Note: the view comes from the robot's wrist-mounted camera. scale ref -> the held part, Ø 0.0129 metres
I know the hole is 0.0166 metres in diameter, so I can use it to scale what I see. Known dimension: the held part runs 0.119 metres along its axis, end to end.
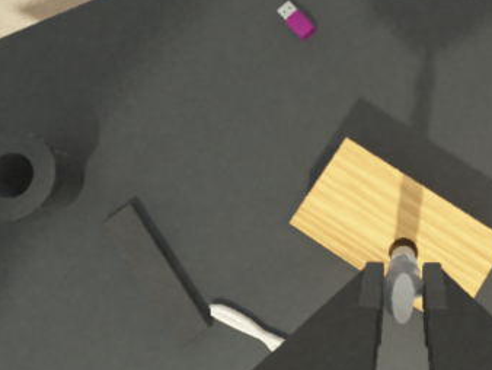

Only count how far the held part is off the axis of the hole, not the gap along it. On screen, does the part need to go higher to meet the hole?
Yes
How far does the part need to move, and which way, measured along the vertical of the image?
3 mm toward the top
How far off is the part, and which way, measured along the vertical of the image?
3 mm toward the bottom
